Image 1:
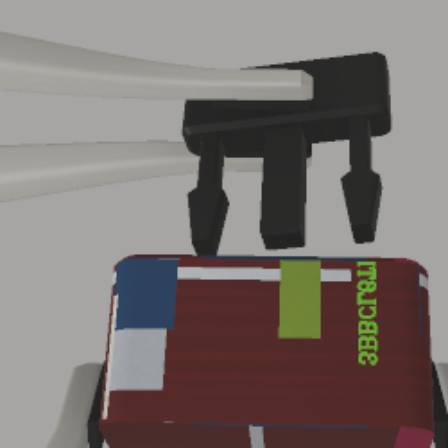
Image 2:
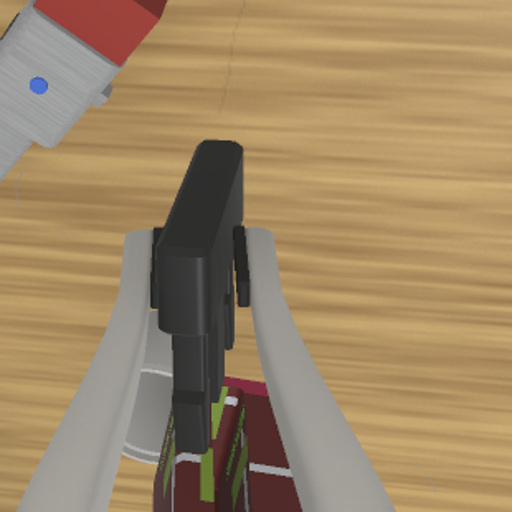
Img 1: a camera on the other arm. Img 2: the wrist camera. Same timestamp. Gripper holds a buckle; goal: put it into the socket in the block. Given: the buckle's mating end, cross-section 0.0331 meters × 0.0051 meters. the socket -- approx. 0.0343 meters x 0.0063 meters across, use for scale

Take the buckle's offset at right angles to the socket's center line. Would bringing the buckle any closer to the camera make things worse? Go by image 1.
No

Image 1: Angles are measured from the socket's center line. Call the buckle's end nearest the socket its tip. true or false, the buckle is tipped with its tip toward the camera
true
